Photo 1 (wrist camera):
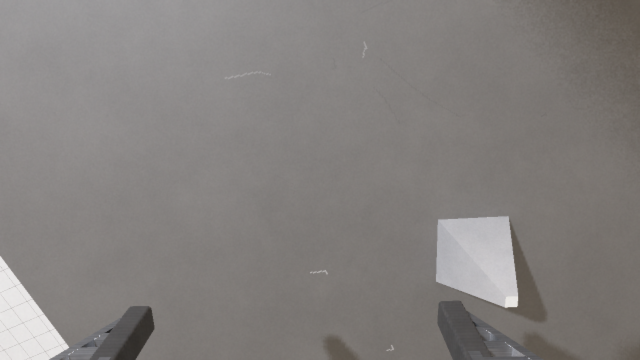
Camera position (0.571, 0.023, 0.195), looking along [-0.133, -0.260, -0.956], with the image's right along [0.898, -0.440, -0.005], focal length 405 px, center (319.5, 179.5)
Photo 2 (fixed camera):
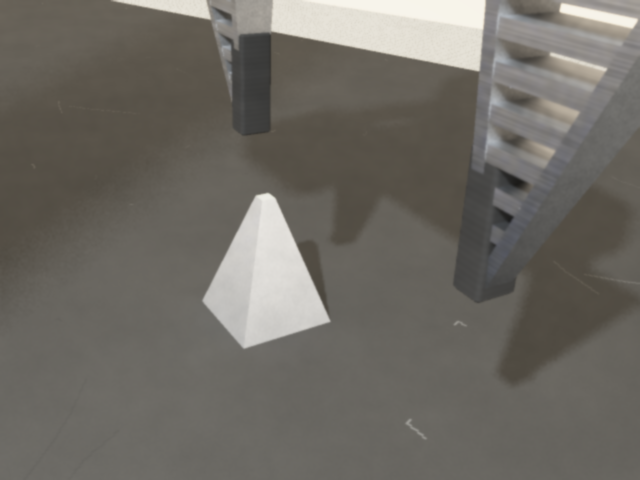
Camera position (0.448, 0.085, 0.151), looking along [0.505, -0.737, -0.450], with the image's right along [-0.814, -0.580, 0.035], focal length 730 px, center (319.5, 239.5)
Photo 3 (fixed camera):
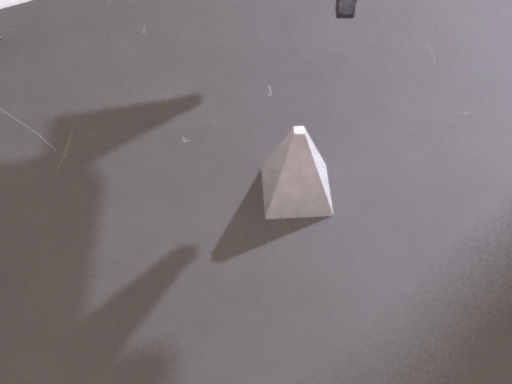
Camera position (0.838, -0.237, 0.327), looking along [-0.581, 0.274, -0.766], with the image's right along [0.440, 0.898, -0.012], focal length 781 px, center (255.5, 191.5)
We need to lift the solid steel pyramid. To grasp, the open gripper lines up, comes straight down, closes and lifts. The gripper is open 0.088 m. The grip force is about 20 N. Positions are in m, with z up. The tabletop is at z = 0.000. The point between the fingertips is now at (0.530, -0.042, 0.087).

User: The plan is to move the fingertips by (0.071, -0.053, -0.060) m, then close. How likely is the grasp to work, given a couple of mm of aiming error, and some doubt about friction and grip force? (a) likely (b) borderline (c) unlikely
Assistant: a

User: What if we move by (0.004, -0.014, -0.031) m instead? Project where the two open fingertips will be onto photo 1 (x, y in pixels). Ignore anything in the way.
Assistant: (212, 291) and (437, 288)
